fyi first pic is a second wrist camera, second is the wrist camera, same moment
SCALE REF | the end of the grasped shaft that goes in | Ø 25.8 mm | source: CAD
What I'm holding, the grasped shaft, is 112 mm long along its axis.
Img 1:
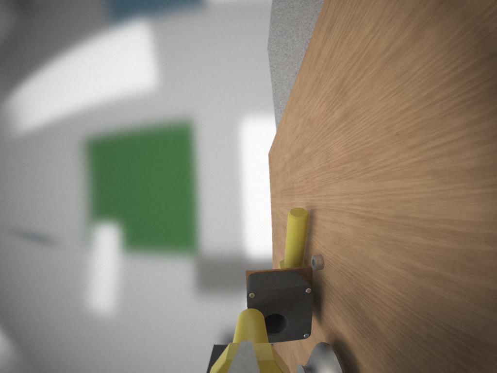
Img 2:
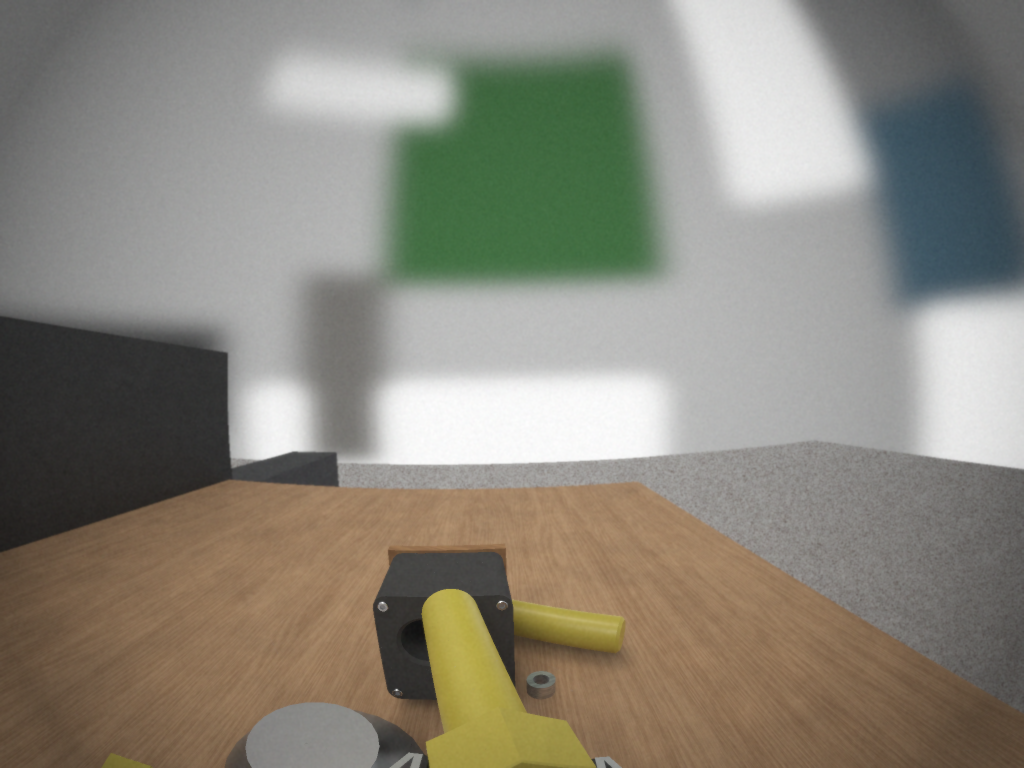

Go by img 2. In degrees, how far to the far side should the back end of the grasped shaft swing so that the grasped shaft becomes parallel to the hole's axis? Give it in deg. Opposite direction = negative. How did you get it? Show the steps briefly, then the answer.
Tip at [449, 611]
50 mm back along its center line: [469, 675]
If it were straight, that would be at [445, 676]
The difference has a component of 2.8 px to the near side
At about 2.04 px/mm, that's 2.8 / 2.04 = 1.4 mm
Its back end leans asin(1.4 / 50) = 2° that way, so its tip points to the far side
So: 2
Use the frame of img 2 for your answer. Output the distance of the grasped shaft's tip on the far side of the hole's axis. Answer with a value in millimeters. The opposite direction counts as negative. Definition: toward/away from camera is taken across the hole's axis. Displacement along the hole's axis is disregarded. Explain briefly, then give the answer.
Img 2: tip at [449, 611], hole at [426, 643]
Img 1: tip at [251, 319], hole at [274, 324]
Let g be the gap along the axis, d the offset away from img 2's camera, and s the offset to the right in img 2
s ≈ 9.0 mm
In img 2 it looks -17.0 mm out along the axis: 0.57 g + 0.82 d - 0.03 s = -17.0
In img 1 it looks -21.5 mm across the axis (right is positive): 0.94 d + 0.33 s = -21.5
Solving: g = 8.1 mm, d = -26.0 mm
So: -26.0
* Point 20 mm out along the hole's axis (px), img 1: [276, 335]
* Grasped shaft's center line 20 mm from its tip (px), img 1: [250, 326]
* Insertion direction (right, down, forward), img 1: [0.01, 0.13, 0.99]
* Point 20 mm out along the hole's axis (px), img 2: [423, 666]
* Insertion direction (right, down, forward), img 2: [-0.10, 0.02, 0.99]
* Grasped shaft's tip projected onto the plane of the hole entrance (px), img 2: [449, 603]
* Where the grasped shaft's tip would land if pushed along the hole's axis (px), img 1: [251, 315]
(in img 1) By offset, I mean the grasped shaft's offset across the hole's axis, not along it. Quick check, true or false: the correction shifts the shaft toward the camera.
False
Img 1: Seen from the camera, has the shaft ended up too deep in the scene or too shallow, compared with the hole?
Too shallow
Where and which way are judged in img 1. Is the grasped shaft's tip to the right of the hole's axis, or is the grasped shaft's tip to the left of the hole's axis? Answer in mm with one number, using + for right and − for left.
-23.0
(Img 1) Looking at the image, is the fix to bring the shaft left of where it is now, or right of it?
The fix is to bring it right.
